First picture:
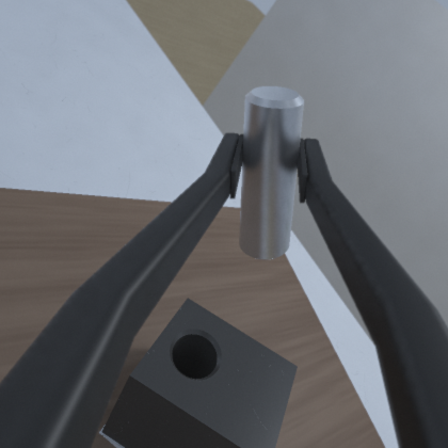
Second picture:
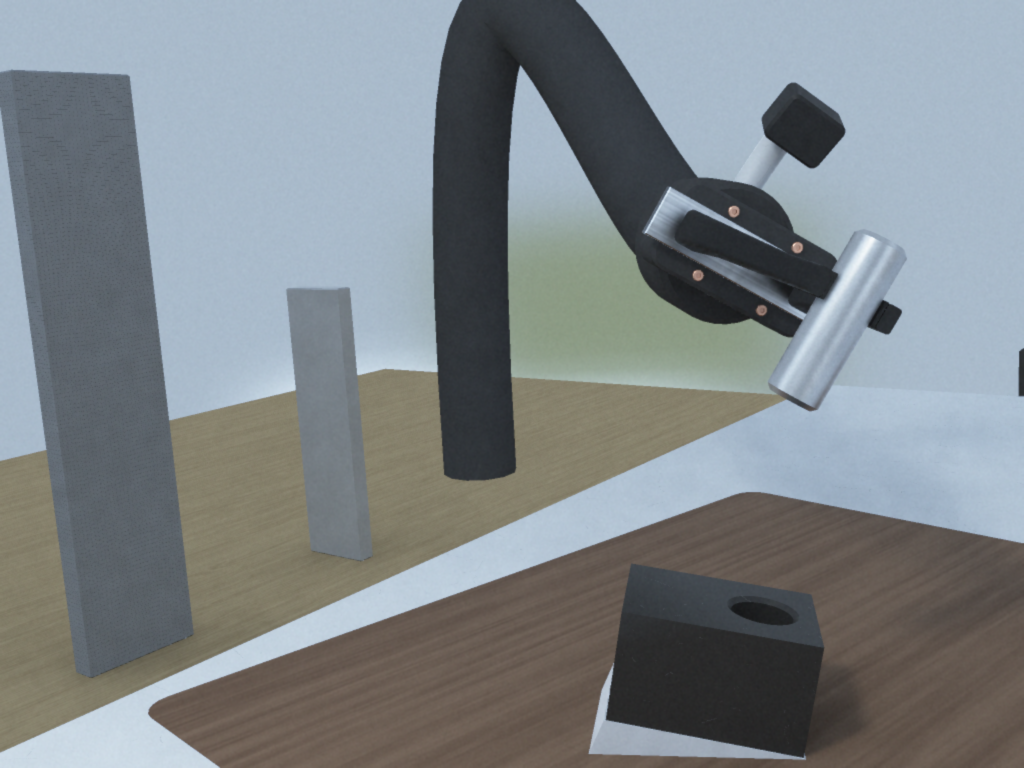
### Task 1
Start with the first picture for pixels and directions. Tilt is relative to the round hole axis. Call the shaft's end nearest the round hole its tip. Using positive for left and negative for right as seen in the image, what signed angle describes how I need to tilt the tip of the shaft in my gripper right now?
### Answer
21°

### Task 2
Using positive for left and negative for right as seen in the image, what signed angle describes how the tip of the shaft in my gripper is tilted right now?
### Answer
-21°

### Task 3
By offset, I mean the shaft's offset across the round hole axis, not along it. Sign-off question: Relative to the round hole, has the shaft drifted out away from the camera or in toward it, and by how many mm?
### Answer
In toward the camera, 7.0 mm

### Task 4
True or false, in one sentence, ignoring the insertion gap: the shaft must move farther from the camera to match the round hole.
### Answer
True, it must move farther from the camera.

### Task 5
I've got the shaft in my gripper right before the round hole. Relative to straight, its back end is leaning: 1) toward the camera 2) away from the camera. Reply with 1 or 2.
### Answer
1

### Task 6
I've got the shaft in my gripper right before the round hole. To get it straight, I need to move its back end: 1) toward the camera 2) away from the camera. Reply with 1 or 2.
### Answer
2

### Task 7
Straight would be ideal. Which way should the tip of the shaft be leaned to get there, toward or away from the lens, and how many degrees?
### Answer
Toward the lens, 6°
